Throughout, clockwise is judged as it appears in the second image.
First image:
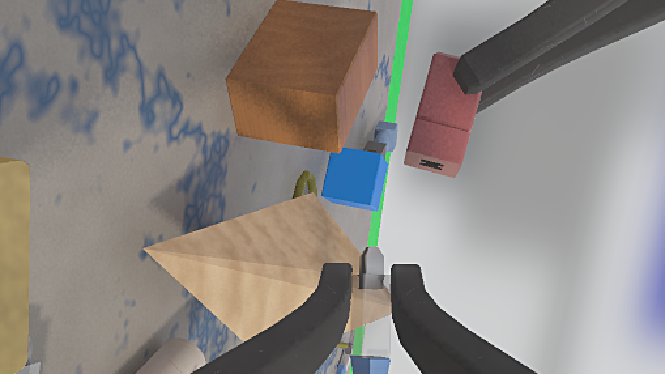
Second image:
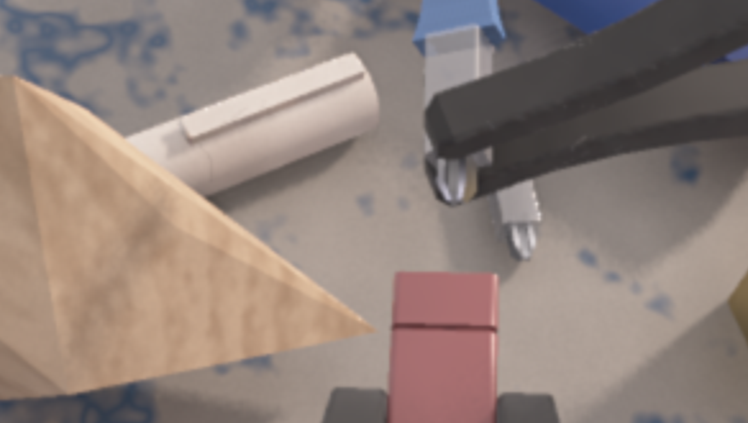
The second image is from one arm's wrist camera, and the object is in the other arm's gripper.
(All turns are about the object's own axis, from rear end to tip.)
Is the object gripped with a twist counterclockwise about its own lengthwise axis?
Yes
